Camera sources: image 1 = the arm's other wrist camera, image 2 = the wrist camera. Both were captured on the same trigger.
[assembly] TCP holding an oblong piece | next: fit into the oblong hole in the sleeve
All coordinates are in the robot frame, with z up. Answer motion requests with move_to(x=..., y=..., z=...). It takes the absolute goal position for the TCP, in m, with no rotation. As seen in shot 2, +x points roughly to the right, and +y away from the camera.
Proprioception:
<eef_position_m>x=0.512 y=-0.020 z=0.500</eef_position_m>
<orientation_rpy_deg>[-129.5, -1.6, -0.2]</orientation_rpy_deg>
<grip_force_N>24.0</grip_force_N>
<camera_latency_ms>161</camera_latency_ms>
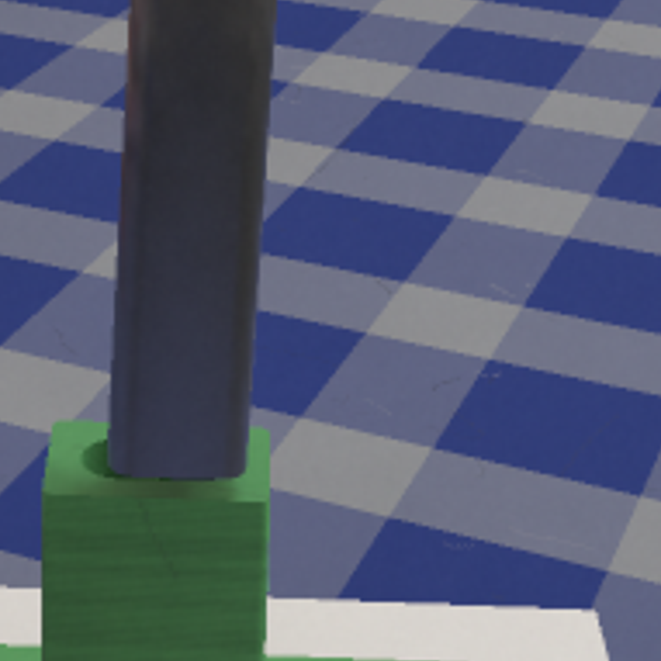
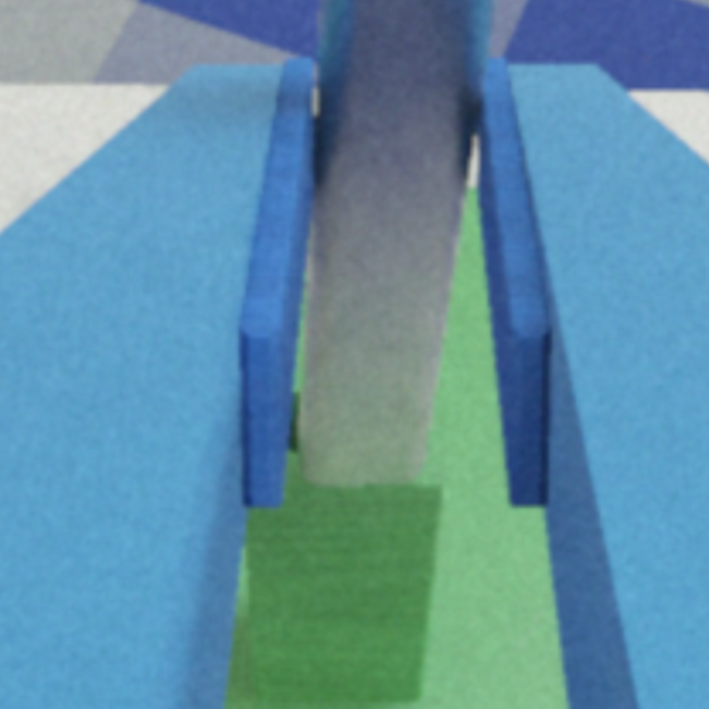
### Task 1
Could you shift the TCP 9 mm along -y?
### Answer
move_to(x=0.512, y=-0.029, z=0.500)
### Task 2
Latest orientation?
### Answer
[-129.5, -1.6, -0.2]
